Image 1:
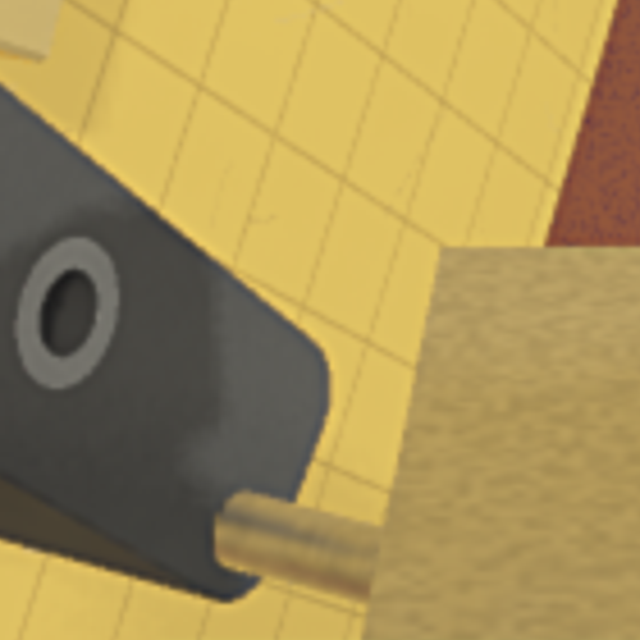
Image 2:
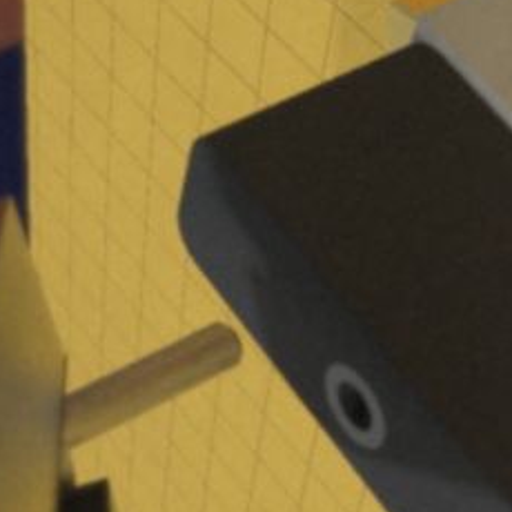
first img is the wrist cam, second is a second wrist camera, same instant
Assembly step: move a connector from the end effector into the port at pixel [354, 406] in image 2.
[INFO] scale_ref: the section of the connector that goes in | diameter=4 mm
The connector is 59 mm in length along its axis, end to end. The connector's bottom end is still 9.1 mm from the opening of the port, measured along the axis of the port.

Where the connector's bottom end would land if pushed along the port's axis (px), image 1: [88, 489]
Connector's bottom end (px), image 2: [232, 340]
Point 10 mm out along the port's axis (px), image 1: [226, 349]
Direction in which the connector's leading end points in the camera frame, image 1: [-0.88, -0.19, 0.43]
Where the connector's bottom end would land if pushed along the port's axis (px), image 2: [322, 296]

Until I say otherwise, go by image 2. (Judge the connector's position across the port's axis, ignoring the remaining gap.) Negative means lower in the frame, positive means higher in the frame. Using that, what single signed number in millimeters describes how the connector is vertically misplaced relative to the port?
+9.4 mm

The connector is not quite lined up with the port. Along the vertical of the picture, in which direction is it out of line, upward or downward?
Upward
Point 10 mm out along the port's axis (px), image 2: [258, 457]
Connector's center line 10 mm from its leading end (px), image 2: [128, 392]
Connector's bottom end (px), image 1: [228, 526]
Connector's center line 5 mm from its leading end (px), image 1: [308, 548]
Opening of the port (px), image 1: [68, 313]

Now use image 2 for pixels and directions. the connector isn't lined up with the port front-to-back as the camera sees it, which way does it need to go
back, away from the camera

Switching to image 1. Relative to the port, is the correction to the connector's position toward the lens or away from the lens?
Toward the lens

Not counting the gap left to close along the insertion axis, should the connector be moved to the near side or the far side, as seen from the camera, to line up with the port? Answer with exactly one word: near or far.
near
